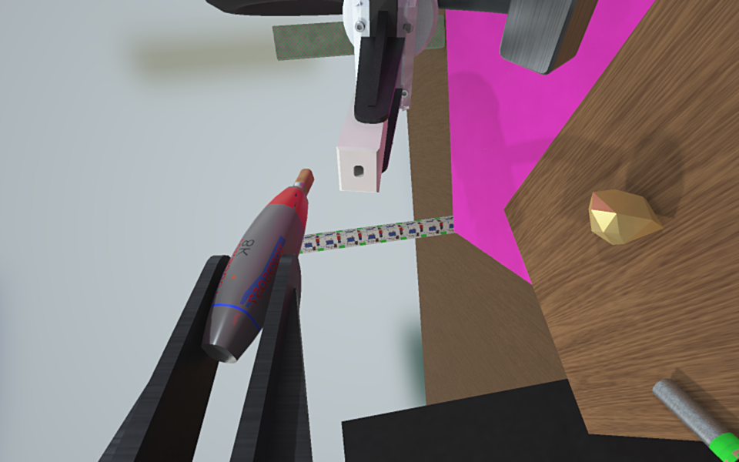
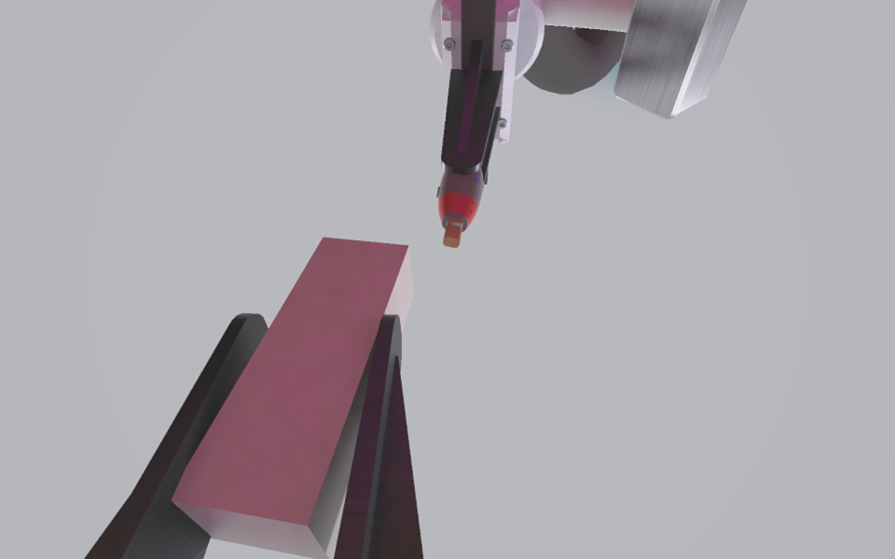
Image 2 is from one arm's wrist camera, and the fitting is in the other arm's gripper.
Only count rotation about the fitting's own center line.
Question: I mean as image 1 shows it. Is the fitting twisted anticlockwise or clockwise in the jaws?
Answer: anticlockwise
